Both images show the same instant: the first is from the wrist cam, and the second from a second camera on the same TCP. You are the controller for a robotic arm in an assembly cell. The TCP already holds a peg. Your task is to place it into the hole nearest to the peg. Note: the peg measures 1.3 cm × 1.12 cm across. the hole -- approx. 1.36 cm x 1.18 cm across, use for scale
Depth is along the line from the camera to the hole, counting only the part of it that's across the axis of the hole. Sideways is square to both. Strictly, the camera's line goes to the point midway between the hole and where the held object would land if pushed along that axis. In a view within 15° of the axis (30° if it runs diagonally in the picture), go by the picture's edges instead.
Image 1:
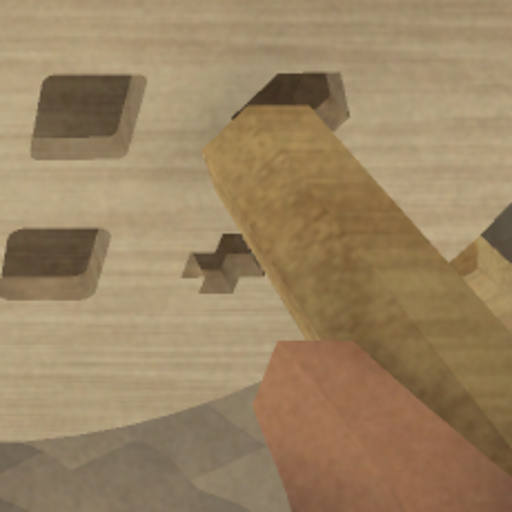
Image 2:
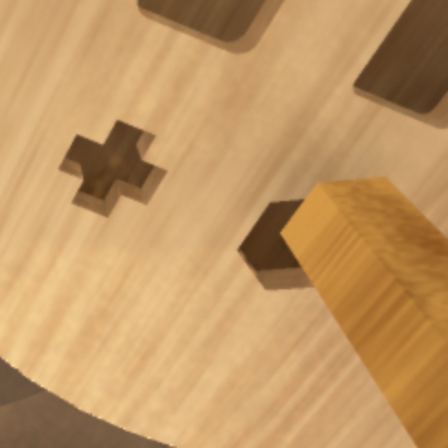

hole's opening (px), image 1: [290, 117]
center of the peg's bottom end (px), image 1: [260, 150]
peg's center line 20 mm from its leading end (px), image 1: [355, 279]
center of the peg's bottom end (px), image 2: [345, 227]
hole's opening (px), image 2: [299, 245]
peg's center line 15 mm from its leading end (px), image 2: [408, 307]
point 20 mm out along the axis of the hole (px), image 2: [365, 348]
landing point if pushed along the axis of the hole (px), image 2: [326, 203]
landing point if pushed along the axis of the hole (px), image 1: [239, 120]
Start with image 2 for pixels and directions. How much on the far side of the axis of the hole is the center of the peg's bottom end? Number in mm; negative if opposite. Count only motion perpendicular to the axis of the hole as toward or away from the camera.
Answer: -3
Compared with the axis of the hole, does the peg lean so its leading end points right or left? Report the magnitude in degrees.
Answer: 0°
